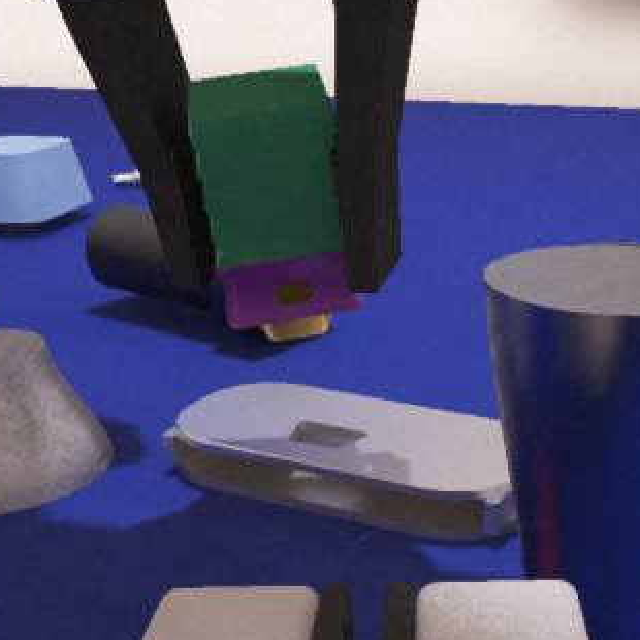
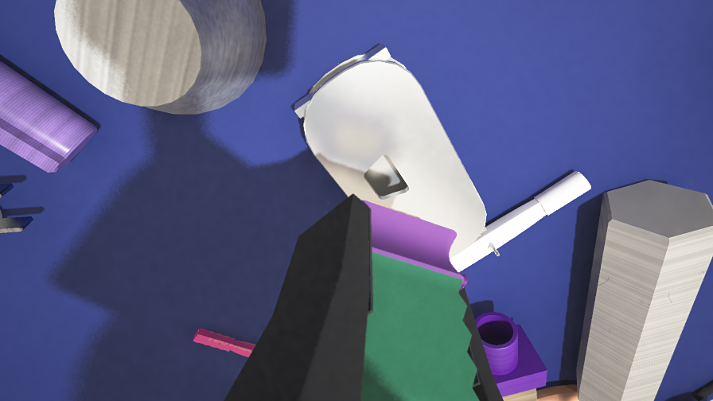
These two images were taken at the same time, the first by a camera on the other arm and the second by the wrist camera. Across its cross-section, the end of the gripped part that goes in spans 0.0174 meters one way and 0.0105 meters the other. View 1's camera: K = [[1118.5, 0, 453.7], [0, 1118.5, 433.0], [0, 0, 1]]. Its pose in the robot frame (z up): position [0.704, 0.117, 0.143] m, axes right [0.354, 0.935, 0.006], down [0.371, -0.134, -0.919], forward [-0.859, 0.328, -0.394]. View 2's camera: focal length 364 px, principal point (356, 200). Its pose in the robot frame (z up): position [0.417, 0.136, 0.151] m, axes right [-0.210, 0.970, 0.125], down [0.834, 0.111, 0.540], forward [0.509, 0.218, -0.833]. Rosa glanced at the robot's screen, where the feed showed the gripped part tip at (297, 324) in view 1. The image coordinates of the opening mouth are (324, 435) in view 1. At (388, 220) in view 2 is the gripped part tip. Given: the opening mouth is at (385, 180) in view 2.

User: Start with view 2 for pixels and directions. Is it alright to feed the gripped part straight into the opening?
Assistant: No. Tilt the gripped part's back end 14° to the right and 6° nearer to the camera, pivoting on its leading end. Turn it 37° clockwise, as seen from its back end. Move the gripped part 3.3 mm to the right and 3.3 mm further from the camera. Then push it straight in.
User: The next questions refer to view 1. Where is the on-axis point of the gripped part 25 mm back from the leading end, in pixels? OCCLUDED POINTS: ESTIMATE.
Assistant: (279, 221)
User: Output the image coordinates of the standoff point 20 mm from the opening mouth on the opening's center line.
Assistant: (320, 352)
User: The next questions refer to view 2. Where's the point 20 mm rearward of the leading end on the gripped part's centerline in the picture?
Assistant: (387, 279)
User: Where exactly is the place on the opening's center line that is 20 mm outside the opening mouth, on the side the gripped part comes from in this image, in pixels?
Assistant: (397, 212)
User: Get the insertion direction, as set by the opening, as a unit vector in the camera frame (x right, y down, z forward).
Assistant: [-0.12, -0.54, 0.83]
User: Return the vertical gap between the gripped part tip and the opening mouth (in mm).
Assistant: 26.5 mm
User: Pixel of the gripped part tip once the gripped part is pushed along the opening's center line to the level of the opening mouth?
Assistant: (373, 175)
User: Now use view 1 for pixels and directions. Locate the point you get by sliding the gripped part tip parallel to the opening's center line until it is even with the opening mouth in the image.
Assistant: (303, 436)
